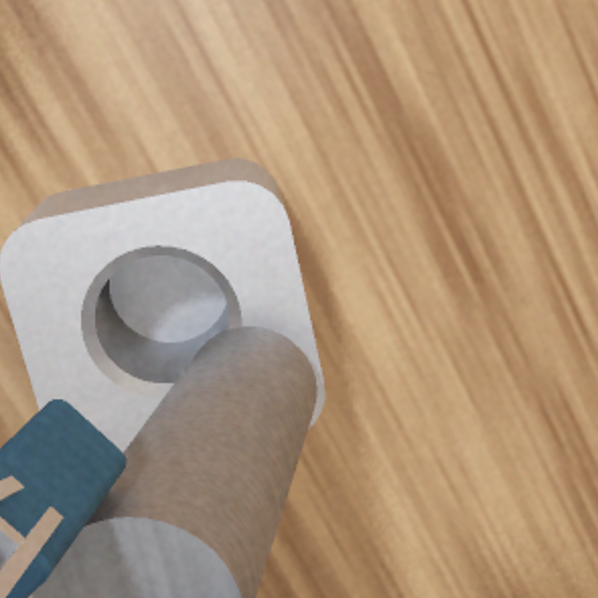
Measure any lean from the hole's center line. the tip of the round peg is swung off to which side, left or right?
right
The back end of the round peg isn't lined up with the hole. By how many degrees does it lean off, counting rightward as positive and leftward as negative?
-10°
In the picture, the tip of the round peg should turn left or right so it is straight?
left
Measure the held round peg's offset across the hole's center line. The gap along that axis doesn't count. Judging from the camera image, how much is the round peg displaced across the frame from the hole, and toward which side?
15.0 mm toward the right
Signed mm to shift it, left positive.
15.0 mm
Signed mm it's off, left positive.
-15.0 mm
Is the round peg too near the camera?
No
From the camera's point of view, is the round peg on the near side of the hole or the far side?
The far side.
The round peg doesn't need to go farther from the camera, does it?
No, it doesn't.
